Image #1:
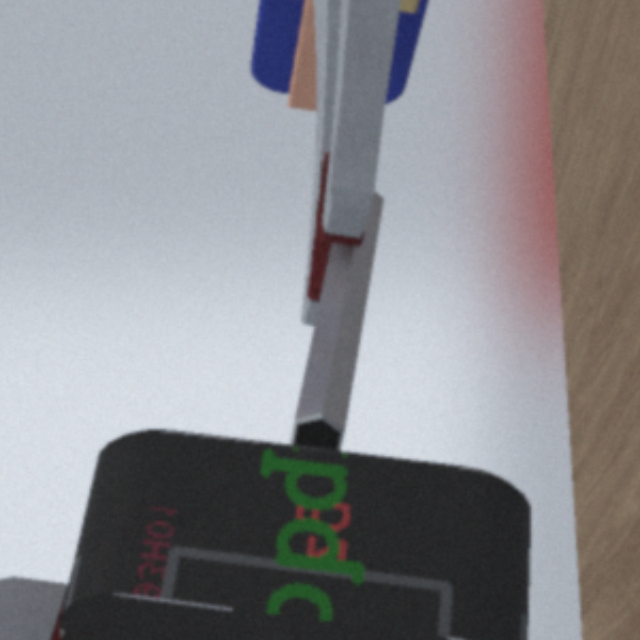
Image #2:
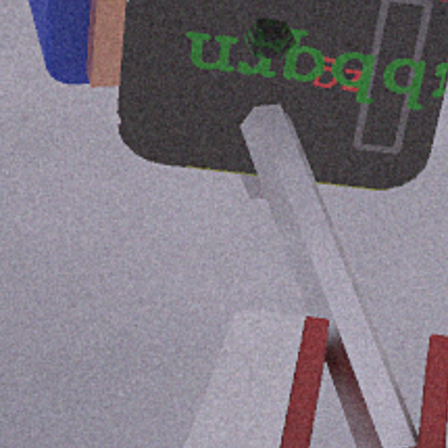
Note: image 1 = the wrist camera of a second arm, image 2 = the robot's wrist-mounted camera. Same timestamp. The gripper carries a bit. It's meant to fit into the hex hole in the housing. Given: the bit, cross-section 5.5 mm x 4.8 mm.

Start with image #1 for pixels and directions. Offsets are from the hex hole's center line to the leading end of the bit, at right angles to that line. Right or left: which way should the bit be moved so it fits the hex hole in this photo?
left

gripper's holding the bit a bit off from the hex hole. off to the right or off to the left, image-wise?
to the right
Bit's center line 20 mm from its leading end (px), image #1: (339, 322)
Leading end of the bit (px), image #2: (265, 121)
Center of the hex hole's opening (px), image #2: (269, 39)
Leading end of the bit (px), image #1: (316, 438)
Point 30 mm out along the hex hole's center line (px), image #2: (258, 215)
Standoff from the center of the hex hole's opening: 1.23 cm
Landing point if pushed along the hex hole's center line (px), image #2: (269, 55)
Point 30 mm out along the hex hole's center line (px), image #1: (314, 291)

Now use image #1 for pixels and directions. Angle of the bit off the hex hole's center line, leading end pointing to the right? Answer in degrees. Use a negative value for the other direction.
-2

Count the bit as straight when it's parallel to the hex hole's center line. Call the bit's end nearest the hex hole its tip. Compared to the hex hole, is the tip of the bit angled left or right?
Left.
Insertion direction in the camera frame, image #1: [-0.16, 0.79, -0.59]
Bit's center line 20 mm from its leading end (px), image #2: (316, 254)
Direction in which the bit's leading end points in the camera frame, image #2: [-0.24, -0.63, 0.74]
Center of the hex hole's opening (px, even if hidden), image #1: (278, 546)

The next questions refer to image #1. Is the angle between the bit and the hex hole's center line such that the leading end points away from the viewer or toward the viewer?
Toward
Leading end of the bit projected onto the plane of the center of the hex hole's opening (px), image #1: (302, 551)
